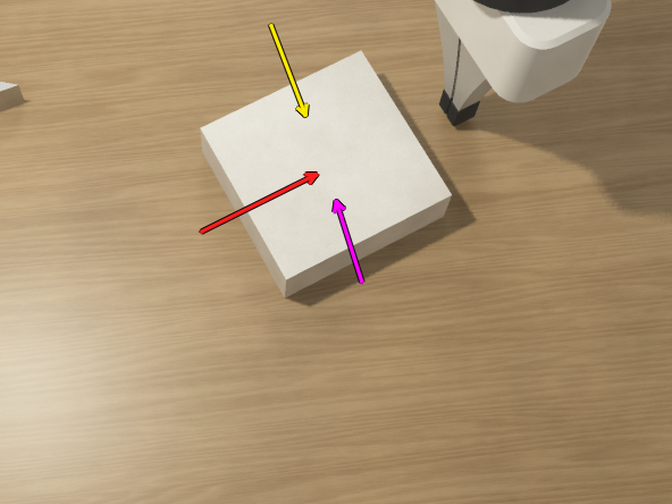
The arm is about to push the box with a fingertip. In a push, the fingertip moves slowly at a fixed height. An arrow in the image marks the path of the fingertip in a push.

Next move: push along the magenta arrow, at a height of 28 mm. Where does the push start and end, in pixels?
From [361, 281] to [336, 201]

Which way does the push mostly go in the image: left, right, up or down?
up

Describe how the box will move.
It slides along with almost no turn.
